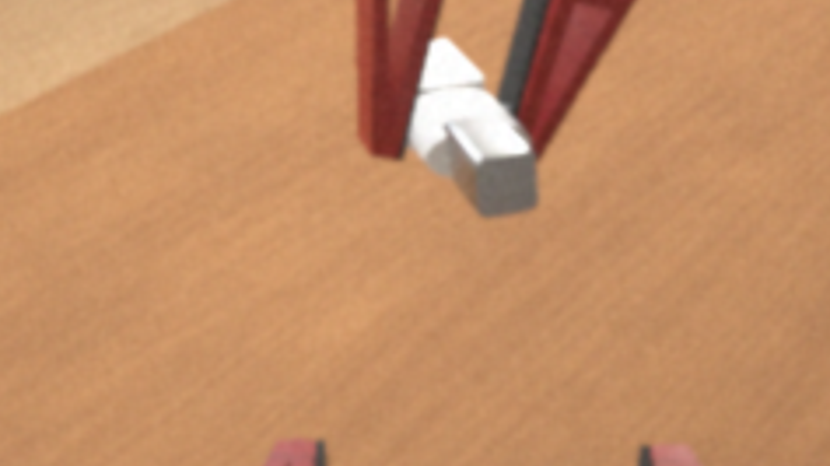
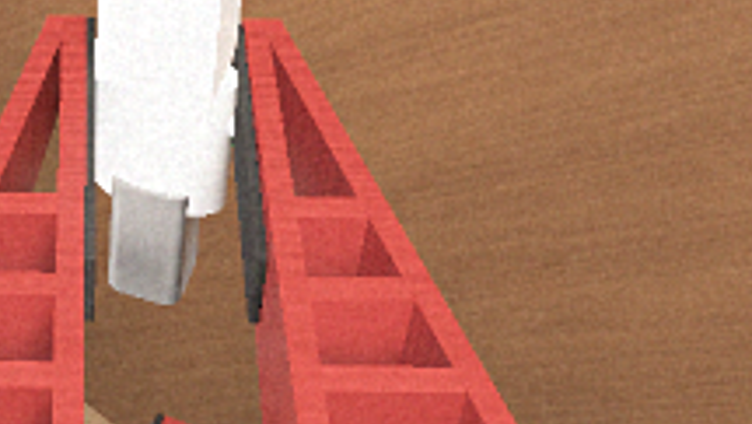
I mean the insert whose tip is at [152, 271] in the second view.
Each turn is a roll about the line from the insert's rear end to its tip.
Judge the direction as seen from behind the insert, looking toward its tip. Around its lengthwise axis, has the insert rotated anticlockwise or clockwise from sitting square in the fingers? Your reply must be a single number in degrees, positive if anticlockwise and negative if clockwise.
-20
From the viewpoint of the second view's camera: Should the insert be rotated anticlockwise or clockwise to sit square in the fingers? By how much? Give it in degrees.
Anticlockwise, 20 degrees
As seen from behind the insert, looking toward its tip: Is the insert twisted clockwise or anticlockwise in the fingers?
Clockwise
